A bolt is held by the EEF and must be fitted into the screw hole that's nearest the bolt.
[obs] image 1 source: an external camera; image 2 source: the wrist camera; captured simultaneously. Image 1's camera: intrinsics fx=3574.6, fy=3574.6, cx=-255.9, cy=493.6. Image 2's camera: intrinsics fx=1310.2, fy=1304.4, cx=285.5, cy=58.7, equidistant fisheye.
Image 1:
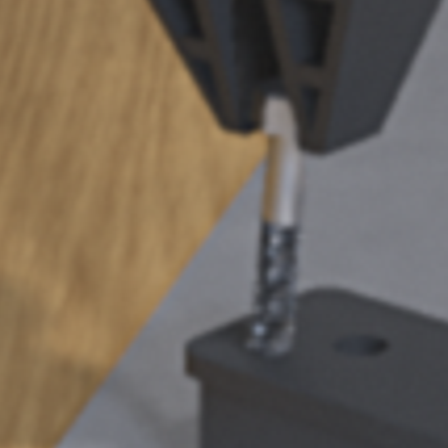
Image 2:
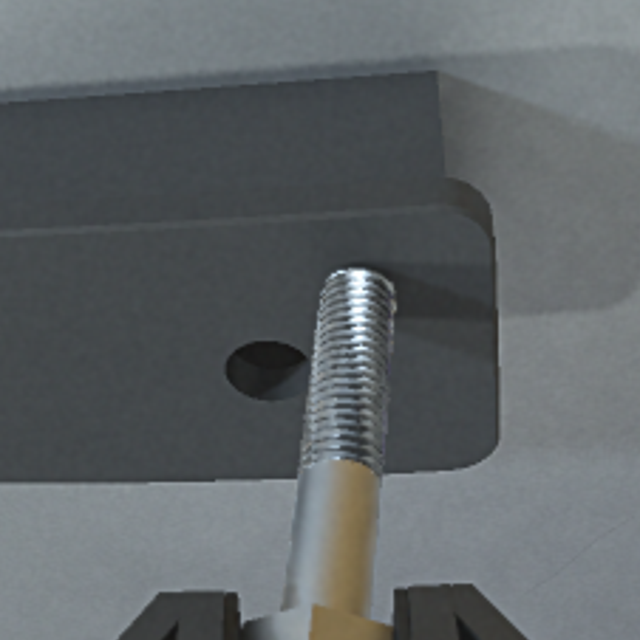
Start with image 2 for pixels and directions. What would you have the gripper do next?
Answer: Swing the bolt's back end 3 deg to the right and 4 deg toward the viewer, pivoting on its tip. Move the bolt 7.0 mm to the left and 10.1 mm away from the viewer. Then guide it straight in.
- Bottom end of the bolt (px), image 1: x=269, y=346
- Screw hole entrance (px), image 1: x=360, y=345
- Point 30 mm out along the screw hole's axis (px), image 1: x=363, y=134
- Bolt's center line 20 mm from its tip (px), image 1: x=283, y=207
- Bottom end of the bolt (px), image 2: x=358, y=291
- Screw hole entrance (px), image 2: x=269, y=371
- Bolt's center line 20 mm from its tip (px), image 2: x=337, y=499
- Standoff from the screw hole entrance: 0.4 mm
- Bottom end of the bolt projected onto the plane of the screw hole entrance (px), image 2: x=358, y=288
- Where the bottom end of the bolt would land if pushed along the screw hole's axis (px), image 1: x=269, y=349
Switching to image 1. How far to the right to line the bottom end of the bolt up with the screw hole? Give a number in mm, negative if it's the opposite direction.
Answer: 12.2
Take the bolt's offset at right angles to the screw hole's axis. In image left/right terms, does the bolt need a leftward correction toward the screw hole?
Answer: No
